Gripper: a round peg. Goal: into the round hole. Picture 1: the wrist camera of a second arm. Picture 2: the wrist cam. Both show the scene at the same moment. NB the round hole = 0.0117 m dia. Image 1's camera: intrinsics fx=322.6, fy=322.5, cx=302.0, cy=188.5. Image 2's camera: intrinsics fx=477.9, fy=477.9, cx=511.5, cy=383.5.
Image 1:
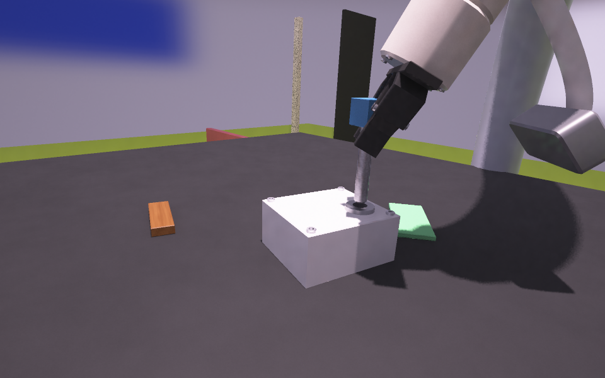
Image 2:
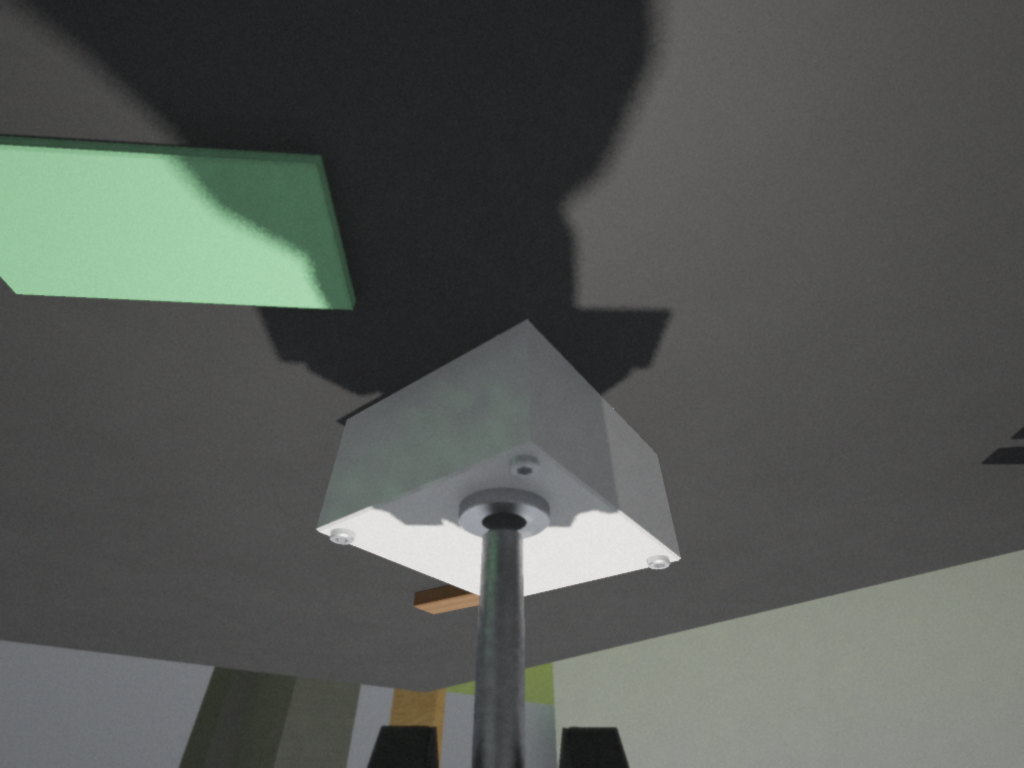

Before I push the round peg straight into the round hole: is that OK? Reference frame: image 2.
Yes. It's lined up and straight, so push it straight in.
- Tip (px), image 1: (360, 202)
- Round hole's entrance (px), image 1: (359, 205)
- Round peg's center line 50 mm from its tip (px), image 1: (366, 138)
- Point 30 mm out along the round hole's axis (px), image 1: (363, 168)
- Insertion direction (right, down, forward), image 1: [-0.04, 0.95, 0.31]
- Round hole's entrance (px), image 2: (504, 522)
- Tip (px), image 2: (502, 532)
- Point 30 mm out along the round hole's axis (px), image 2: (502, 654)
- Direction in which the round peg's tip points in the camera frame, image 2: [0.00, -0.76, 0.65]
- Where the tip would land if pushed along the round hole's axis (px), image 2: (502, 522)
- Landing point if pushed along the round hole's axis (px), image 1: (359, 204)
